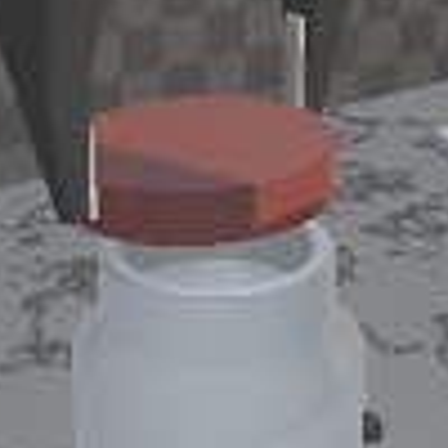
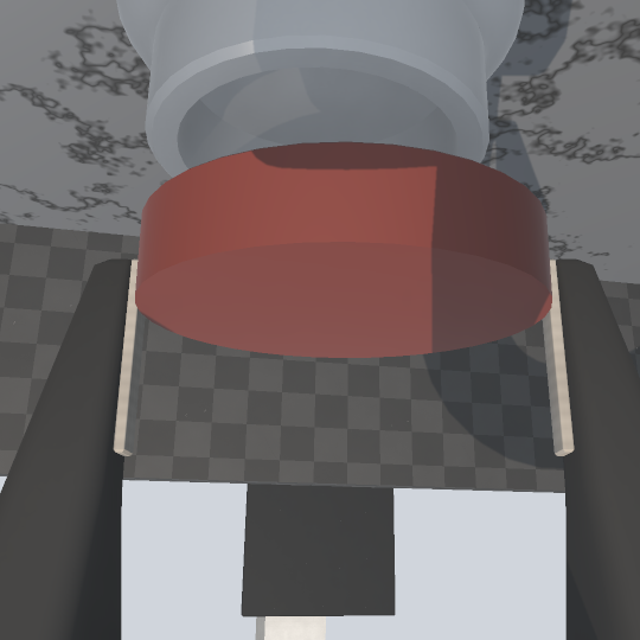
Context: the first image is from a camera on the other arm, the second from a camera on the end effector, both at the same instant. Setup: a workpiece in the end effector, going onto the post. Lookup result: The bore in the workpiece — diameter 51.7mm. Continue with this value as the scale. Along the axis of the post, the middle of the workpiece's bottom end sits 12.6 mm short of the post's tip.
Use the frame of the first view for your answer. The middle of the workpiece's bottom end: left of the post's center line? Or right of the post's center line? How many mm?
left, 3.8 mm
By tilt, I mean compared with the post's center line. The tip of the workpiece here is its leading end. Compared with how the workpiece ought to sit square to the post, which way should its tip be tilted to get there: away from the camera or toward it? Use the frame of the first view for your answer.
Away from the camera
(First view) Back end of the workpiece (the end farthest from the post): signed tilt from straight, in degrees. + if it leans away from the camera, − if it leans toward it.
2°
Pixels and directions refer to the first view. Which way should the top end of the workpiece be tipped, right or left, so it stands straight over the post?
It should be tipped right.
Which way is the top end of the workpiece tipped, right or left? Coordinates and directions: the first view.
It's tipped left.
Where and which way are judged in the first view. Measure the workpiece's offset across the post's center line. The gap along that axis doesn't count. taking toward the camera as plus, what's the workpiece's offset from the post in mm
+1.6 mm
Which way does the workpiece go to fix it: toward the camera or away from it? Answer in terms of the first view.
Away from the camera, 1.6 mm.
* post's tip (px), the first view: [215, 243]
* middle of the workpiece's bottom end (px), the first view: [196, 192]
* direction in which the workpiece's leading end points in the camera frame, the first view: [0.10, 0.93, 0.34]
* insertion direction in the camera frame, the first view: [0.06, 0.92, 0.39]
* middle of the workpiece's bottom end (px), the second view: [343, 237]
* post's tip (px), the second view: [318, 156]
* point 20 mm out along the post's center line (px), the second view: [315, 281]
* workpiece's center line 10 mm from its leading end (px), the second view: [343, 304]
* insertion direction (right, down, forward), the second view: [0.01, -0.95, 0.32]
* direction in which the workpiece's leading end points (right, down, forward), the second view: [0.01, -0.97, 0.26]
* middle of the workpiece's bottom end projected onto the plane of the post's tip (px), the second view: [344, 161]
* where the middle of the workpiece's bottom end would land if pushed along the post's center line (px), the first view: [197, 246]
